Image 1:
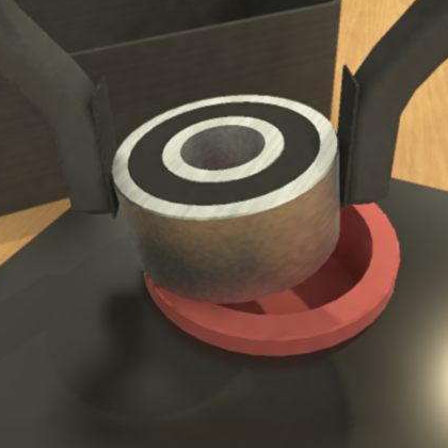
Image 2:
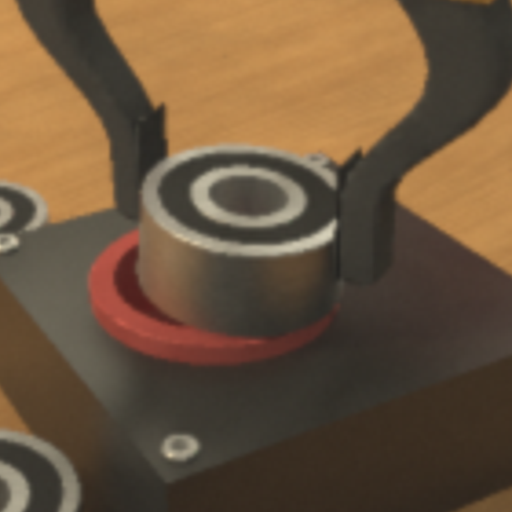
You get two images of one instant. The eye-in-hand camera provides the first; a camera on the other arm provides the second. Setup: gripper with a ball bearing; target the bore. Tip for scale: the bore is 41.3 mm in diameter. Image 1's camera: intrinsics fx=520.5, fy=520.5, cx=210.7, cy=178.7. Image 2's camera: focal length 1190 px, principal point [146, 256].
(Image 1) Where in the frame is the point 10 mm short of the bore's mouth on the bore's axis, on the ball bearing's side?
[267, 194]
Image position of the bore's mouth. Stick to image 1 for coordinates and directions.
[266, 233]
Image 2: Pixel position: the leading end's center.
[239, 274]
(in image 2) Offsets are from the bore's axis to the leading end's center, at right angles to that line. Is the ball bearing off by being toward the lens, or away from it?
Toward the lens, 3.7 mm.
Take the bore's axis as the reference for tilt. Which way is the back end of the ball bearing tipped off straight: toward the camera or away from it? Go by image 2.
The back end is tipped toward the camera.
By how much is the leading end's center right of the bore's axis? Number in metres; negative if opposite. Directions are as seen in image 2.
+0.0052
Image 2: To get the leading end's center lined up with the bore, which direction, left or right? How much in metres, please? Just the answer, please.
left, 0.0052 m
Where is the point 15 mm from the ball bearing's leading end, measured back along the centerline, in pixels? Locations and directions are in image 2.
[246, 211]
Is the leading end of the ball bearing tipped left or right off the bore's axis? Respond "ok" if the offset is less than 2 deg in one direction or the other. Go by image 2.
left
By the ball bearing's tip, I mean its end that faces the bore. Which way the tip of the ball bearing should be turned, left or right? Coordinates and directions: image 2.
It should be turned to the right.
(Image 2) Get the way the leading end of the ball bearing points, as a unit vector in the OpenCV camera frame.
[-0.04, 0.83, 0.56]
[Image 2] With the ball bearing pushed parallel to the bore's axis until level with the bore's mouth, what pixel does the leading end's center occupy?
[239, 283]
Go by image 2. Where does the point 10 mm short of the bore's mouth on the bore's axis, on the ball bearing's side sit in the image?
[213, 231]
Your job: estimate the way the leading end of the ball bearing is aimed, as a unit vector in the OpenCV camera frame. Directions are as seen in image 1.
[0.15, 0.81, 0.56]
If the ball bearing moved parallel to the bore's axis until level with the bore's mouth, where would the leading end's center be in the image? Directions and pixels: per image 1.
[235, 232]
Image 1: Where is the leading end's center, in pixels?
[234, 224]
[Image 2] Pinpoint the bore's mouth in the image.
[213, 273]
